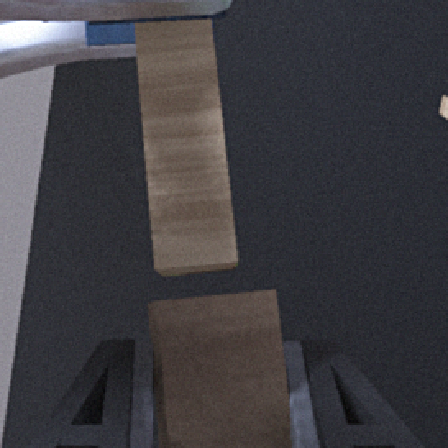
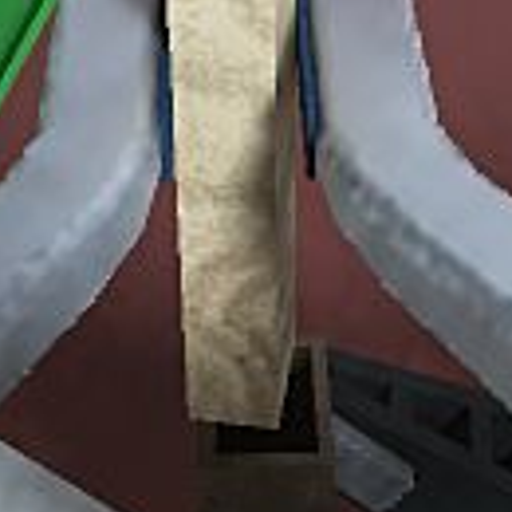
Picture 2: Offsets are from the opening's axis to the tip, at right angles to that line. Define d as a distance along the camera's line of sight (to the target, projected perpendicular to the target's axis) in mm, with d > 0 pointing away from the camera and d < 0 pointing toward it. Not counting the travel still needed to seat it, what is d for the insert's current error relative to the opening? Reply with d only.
-0.8
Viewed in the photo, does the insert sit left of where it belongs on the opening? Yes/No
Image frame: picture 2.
Yes
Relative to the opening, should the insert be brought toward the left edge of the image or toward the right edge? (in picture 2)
It should be brought toward the right edge.
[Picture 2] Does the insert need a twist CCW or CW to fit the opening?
It needs an 11° twist CCW.
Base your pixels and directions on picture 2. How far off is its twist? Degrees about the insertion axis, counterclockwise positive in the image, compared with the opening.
-11
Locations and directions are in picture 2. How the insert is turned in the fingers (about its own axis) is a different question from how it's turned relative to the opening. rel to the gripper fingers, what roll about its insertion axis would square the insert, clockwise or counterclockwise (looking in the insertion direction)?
counterclockwise
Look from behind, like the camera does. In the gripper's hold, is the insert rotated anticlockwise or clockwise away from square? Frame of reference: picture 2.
It's rotated clockwise by 11 degrees.
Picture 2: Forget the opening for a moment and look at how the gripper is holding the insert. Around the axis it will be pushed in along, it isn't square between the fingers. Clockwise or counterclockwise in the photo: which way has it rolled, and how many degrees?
clockwise, 11 degrees
